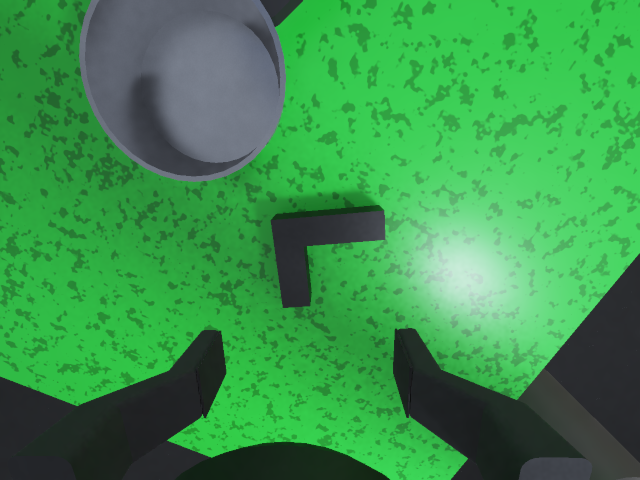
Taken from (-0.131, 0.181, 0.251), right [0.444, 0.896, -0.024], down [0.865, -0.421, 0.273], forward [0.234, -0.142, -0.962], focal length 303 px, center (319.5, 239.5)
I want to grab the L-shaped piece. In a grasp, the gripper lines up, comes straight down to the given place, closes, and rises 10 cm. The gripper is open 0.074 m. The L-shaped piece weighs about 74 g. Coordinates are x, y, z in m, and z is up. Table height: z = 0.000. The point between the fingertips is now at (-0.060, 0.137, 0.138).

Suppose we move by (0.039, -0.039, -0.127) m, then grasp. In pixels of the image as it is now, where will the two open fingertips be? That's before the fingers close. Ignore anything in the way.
(256, 312) and (340, 311)

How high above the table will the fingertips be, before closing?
0.011 m

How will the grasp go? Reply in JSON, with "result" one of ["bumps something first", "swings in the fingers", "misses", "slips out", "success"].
{"result": "misses"}
